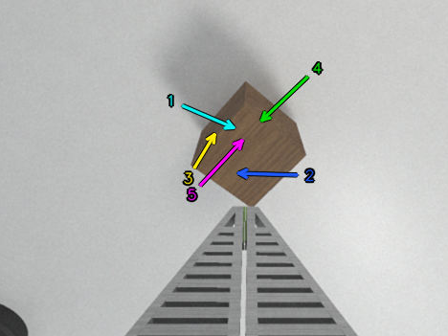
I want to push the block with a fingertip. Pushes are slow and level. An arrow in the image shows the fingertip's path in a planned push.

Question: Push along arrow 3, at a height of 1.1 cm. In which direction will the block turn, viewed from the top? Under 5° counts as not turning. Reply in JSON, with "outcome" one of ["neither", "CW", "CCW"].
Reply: {"outcome": "CW"}

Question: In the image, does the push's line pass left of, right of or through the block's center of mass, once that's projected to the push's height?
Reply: Left of it

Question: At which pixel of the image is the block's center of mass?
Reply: (248, 141)

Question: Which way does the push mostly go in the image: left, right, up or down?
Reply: up

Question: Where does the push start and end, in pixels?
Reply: From (194, 167) to (214, 134)
